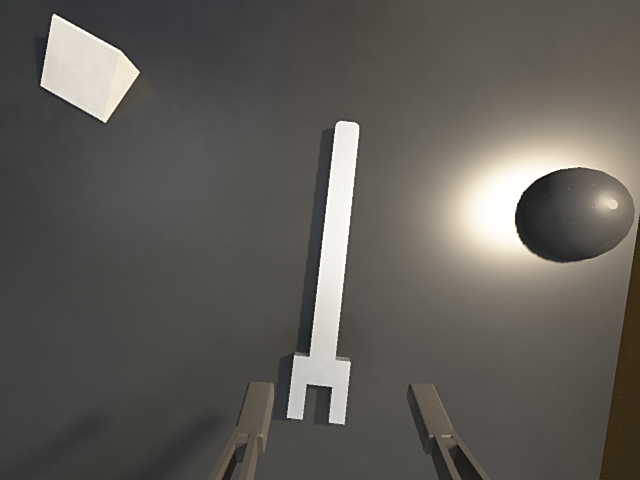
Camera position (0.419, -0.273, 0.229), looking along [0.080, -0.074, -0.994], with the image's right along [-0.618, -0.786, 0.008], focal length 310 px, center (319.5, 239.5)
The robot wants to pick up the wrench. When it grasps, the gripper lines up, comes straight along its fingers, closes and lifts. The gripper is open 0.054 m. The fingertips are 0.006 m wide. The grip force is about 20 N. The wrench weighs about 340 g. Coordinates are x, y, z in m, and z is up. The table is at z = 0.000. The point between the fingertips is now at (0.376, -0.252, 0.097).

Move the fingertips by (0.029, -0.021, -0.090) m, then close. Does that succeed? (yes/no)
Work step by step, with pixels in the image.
Open fingertips: (290, 290) and (367, 291)
Their height above the table: 0.007 m
Way in: clear.
The fingers overlap it by 0.005 m from their tips.
Width at the pads: 0.018 m
Once gripped, the pads press on it about 5° from head-on.
Weight: about 340 g
Center of mass: (330, 277)
The pads can hold that.
Answer: yes

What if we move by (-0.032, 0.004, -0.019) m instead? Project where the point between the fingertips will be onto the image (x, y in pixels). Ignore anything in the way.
(373, 437)

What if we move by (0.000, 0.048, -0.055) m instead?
(267, 409)
